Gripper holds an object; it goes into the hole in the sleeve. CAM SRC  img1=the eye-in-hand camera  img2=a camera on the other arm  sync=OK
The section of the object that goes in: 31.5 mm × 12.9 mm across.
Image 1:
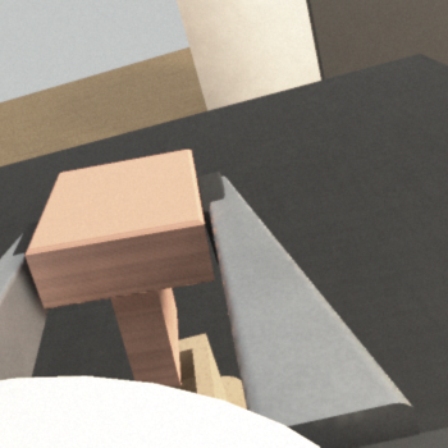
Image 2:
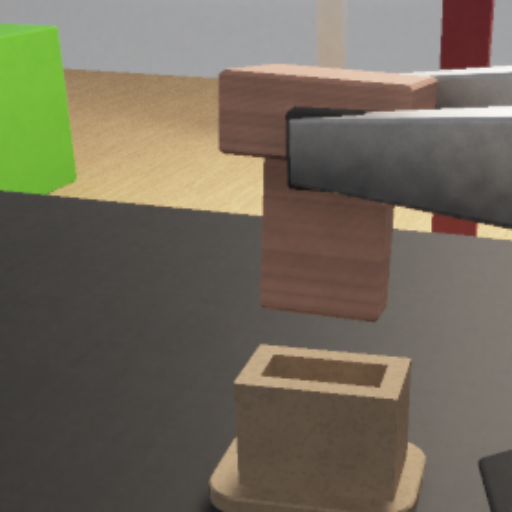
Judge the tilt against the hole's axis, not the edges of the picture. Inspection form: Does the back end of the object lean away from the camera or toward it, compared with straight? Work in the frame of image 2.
The back end leans 5.3° away from the camera.

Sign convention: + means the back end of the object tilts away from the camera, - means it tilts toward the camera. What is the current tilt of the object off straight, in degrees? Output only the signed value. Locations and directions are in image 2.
+5.3

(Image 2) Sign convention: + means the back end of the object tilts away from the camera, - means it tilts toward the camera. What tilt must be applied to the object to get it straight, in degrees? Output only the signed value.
-5.3

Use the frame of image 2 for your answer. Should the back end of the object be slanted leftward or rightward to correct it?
It should be slanted leftward.
